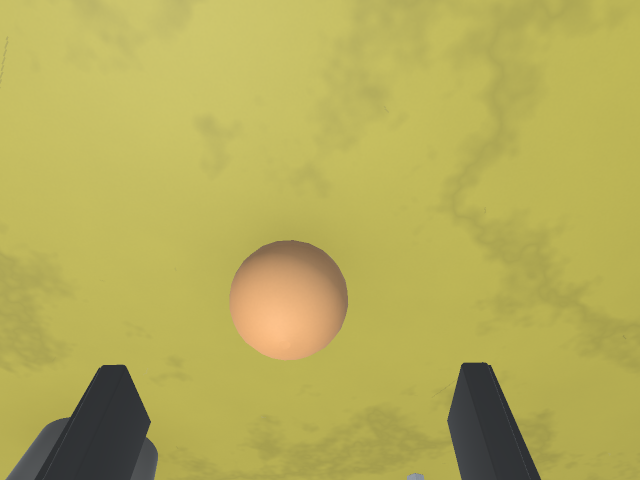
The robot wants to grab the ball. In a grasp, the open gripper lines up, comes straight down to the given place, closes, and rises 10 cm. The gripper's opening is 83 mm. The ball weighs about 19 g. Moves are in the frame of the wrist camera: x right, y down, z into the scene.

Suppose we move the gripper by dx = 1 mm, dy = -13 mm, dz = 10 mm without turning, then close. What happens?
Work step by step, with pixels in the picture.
Open fingertips: [158, 338] and [447, 336]
Their height above the table: 42 mm
Way in: clear.
Between the pads: nothing. They close 2 mm short of it.
Answer: The fingers miss it, and close on air.

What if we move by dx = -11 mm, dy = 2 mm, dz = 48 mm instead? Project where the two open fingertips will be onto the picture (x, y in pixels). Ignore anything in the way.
[163, 354] and [383, 352]

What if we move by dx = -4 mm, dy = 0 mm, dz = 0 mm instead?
[124, 394] and [437, 393]

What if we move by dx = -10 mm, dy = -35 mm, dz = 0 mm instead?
[101, 264] and [414, 260]

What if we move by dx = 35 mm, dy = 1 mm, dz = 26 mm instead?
[281, 367] and [537, 366]

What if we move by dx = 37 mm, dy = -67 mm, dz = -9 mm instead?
[274, 135] and [617, 128]

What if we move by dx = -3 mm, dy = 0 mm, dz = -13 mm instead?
[102, 414] and [455, 413]
